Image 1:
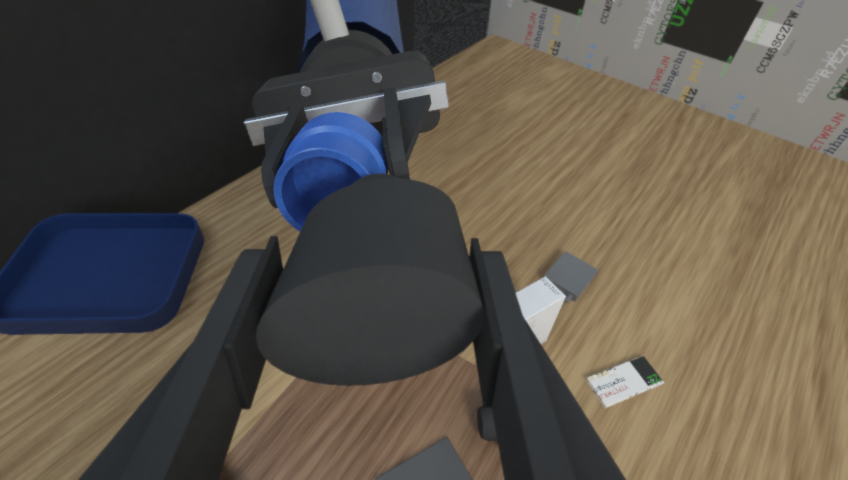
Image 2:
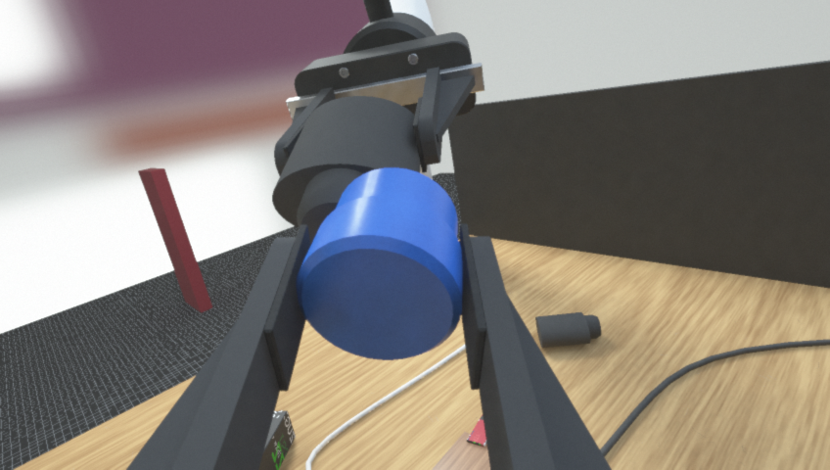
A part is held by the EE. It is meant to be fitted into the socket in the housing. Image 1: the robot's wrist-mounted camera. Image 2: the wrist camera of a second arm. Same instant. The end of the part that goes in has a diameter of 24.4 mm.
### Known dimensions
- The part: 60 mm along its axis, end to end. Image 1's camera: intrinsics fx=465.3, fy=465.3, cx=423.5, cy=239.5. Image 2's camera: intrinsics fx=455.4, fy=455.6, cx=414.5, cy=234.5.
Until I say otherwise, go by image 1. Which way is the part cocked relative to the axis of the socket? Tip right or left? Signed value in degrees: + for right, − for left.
-1

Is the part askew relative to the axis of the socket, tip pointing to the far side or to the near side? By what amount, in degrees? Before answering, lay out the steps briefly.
If it were straight, the part would be seen about 28° from end-on
It's seen about 23° from end-on
Its back end leans 28 - 23 = 5° to the near side, so its tip points to the far side
So: far side, 5°
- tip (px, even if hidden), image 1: (381, 207)
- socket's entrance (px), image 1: (325, 197)
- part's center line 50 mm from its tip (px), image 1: (373, 298)
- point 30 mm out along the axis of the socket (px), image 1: (302, 251)
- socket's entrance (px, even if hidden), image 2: (397, 221)
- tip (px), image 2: (338, 232)
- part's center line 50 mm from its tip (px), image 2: (360, 144)
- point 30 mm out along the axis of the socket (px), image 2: (409, 169)
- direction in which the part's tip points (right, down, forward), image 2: [-0.03, 0.64, -0.77]
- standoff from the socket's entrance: 1.1 mm
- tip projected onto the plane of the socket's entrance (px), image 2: (337, 234)
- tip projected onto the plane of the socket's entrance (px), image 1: (382, 205)

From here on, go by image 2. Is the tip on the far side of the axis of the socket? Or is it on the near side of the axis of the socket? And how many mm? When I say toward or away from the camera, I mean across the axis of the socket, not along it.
far side, 10.3 mm
